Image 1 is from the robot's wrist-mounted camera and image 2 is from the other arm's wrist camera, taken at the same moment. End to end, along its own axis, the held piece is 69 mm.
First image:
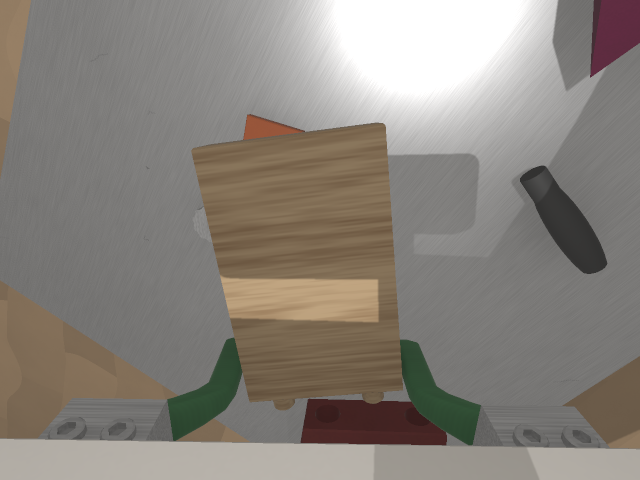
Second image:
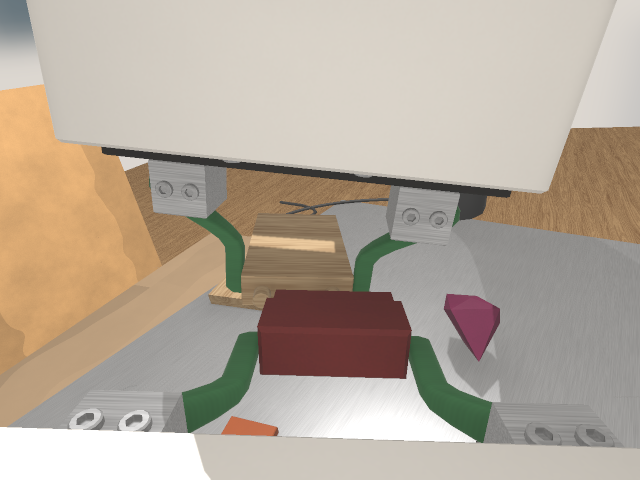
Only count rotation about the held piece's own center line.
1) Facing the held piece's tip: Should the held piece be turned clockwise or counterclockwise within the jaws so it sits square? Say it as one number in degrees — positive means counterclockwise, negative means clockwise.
-2.0
